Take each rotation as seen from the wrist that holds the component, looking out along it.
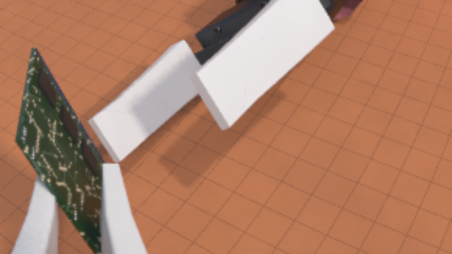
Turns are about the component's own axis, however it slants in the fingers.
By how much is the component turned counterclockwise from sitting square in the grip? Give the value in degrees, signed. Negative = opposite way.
27
